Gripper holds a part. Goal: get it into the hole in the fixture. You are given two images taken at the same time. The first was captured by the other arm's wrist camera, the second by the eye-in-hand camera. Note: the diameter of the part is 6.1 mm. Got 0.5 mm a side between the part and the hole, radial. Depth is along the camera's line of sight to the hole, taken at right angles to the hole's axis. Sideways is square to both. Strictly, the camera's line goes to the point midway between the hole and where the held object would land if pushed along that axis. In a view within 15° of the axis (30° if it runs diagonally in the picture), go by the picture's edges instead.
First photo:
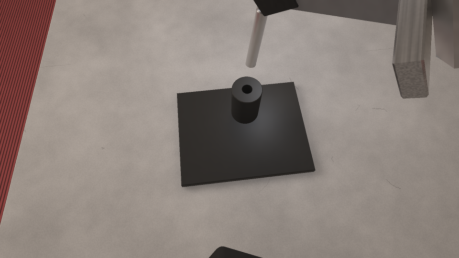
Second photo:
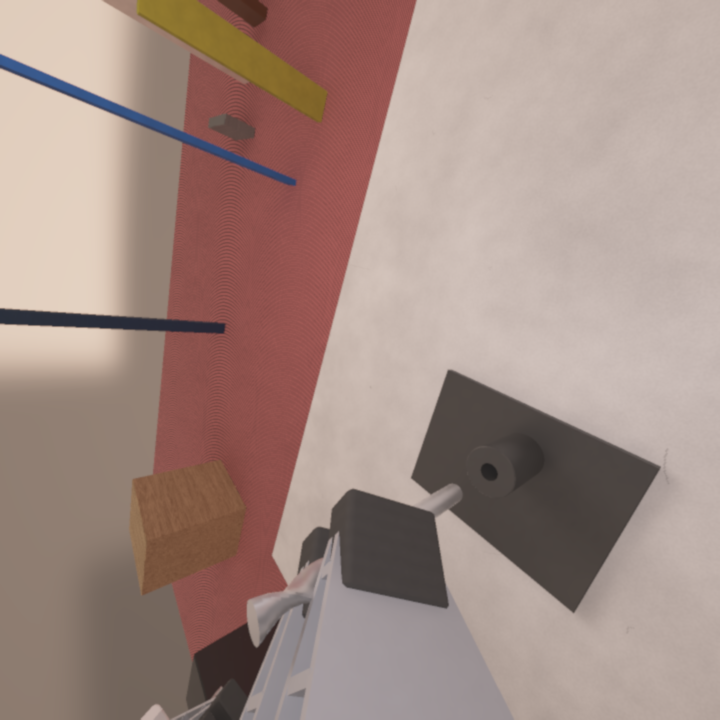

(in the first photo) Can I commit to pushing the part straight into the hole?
Not yet. Swing the part's tail end 5 degrees left and 10 degrees towards the camera, pivoting on its leading end. Then guide it straight in.
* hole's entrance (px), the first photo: [247, 89]
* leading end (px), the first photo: [250, 64]
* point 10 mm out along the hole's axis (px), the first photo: [248, 80]
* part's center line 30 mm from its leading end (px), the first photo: [260, 20]
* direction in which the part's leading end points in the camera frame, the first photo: [-0.11, 0.55, 0.83]
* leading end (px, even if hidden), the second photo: [454, 492]
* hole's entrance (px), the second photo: [489, 472]
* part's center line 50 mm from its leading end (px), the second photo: [371, 546]
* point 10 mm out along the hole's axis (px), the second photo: [477, 478]
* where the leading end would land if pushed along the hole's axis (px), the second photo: [489, 473]
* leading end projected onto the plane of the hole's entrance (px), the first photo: [247, 89]
